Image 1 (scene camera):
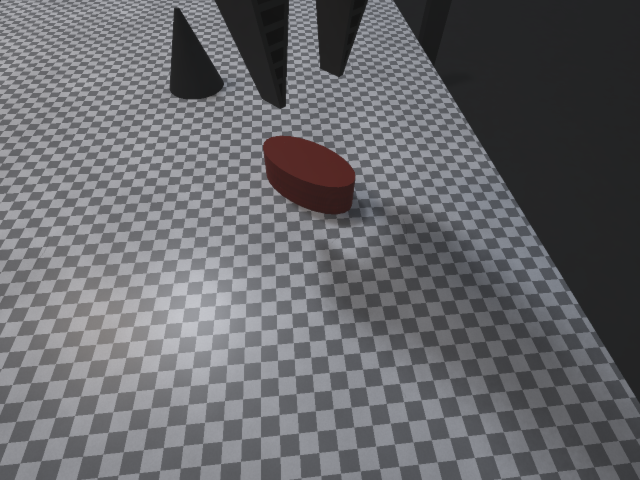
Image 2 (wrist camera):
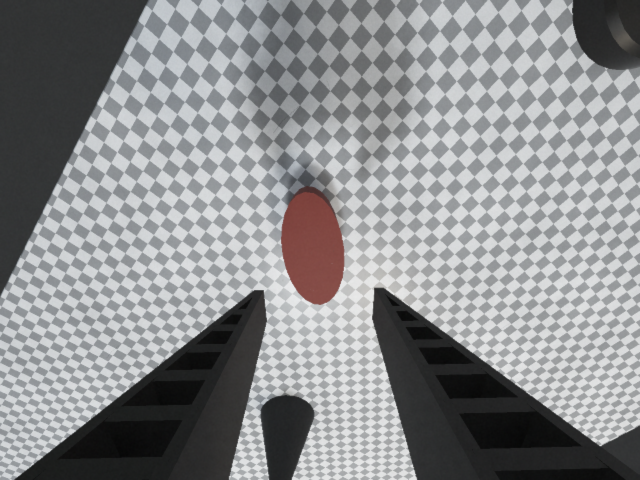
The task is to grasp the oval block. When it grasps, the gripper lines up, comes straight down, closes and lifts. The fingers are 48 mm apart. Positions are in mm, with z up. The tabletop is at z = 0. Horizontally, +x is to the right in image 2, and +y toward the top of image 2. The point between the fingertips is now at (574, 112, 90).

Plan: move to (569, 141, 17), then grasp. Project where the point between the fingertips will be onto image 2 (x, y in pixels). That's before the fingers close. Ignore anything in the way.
(310, 206)

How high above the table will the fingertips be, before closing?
17 mm

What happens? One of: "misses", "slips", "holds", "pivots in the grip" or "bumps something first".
holds

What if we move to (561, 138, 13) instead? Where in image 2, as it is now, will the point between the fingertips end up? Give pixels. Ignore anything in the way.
(299, 209)

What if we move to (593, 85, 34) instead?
(345, 290)

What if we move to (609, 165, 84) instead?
(407, 182)

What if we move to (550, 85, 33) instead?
(285, 289)

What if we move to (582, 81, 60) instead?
(332, 319)

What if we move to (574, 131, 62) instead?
(318, 243)

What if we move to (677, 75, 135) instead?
(634, 479)
